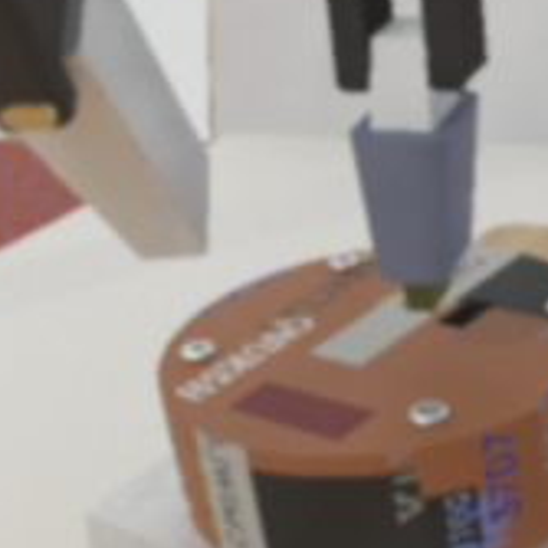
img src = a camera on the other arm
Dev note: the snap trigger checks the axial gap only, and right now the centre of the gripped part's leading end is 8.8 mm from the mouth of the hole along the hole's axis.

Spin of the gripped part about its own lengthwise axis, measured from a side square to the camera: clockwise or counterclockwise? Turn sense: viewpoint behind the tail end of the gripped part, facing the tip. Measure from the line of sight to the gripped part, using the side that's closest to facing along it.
clockwise
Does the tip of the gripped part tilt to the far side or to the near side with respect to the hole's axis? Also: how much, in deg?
2° to the far side
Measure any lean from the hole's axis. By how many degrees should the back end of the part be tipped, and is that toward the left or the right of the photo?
2°, toward the left.
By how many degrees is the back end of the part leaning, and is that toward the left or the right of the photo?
2°, toward the right.
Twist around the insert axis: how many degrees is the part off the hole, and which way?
19°, counterclockwise
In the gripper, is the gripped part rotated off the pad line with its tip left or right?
left
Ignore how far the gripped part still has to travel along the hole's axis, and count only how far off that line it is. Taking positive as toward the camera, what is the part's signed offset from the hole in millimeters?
+11.0 mm
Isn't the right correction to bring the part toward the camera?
No
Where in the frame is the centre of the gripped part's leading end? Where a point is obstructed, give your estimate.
[429, 298]
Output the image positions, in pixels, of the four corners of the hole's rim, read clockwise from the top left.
[436, 322], [470, 298], [494, 303], [461, 328]
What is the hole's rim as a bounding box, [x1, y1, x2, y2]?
[436, 298, 494, 328]
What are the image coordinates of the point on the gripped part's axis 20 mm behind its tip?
[421, 191]
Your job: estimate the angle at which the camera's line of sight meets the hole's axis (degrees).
65
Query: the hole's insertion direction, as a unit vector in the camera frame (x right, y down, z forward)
[0.06, 0.88, 0.46]
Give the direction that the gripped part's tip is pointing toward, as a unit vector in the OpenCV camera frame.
[0.02, 0.87, 0.49]
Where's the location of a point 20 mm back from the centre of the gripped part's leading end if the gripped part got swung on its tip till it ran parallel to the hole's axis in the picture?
[416, 190]
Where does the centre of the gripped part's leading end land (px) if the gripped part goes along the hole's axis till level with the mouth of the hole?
[434, 343]
